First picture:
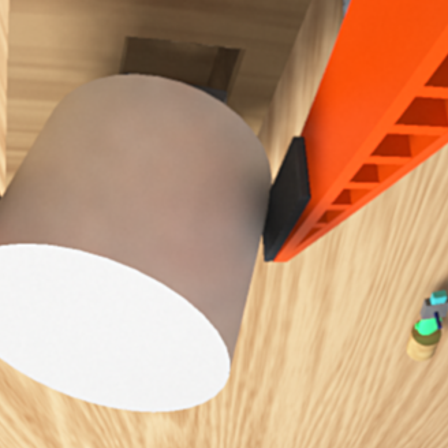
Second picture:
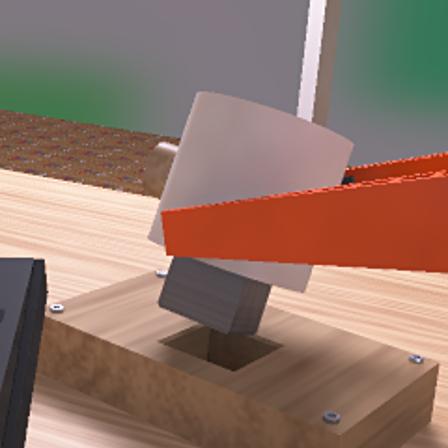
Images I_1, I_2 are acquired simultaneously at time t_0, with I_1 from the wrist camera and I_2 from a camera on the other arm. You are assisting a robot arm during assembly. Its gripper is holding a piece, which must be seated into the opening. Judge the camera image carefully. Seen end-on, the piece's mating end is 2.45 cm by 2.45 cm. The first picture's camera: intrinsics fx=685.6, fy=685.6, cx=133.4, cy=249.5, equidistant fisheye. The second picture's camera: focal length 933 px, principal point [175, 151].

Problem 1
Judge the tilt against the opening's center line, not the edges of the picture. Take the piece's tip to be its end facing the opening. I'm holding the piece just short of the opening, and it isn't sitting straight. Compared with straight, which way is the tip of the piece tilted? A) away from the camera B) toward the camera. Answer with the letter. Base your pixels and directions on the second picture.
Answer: B

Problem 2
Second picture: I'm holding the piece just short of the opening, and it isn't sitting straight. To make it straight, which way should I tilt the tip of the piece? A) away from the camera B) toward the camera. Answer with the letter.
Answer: A

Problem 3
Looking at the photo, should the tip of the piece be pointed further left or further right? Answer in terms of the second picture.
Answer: It should be pointed further right.

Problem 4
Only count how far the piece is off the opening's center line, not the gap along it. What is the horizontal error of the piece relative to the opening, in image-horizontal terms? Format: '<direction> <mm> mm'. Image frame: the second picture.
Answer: left 5 mm

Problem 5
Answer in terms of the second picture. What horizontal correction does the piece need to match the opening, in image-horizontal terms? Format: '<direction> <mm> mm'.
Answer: right 5 mm

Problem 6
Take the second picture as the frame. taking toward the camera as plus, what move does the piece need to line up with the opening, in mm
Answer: +3 mm

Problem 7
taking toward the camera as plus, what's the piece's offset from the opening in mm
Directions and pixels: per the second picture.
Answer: -3 mm

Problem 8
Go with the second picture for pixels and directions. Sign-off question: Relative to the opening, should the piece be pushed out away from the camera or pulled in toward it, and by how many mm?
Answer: In toward the camera, 3 mm
